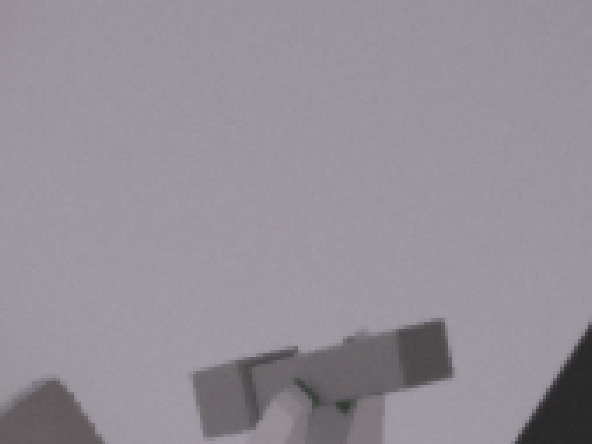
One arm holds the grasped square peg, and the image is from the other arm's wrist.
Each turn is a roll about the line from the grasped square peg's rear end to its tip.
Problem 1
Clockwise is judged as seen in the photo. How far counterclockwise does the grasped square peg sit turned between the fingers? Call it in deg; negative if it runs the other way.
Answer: -22
